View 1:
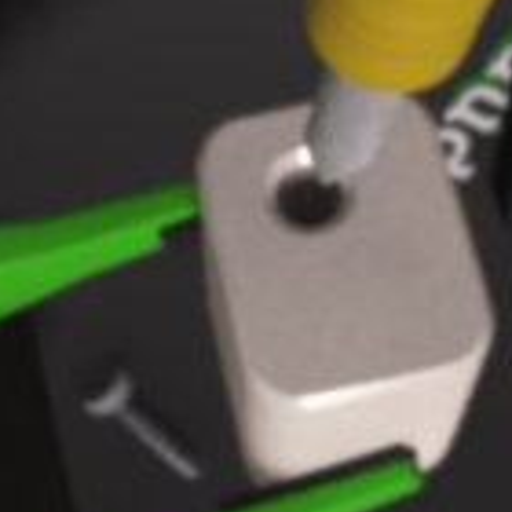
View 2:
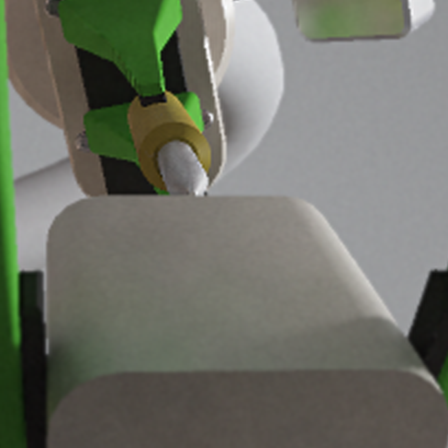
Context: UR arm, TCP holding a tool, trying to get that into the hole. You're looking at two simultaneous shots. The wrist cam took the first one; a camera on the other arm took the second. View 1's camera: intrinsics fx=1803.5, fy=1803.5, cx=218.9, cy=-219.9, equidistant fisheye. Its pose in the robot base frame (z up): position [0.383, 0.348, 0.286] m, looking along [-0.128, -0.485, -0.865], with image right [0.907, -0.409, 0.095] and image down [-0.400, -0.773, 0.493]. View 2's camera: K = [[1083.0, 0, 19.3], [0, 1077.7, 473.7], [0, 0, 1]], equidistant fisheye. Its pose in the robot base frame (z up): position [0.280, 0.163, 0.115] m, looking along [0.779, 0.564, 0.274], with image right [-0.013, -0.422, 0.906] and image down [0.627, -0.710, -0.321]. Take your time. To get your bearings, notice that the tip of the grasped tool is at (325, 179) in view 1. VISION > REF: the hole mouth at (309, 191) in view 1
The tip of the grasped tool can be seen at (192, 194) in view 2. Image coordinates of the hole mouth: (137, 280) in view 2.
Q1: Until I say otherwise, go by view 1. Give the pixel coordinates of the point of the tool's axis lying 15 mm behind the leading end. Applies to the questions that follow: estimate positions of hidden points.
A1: (355, 101)

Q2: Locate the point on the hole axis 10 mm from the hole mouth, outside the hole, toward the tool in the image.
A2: (312, 149)

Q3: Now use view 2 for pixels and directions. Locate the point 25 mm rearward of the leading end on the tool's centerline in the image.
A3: (176, 161)

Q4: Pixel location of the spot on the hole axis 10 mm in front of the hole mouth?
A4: (130, 247)

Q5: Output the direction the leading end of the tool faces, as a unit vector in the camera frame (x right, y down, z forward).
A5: [-0.06, 0.45, -0.89]

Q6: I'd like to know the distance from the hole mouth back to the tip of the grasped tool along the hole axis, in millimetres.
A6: 25

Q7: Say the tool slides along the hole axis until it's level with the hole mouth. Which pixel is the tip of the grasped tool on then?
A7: (222, 266)

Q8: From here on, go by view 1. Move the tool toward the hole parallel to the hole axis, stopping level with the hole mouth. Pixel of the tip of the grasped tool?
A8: (316, 282)

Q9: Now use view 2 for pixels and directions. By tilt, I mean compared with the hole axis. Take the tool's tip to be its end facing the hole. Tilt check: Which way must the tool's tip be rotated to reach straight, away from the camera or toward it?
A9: The tip must be rotated 7° away from the camera.

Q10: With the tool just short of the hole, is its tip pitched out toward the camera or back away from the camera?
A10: Out toward the camera

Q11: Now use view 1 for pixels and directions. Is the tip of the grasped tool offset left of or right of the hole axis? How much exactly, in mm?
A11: 1 mm right

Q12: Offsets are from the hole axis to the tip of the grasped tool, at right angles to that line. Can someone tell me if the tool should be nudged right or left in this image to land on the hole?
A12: It should be nudged left.
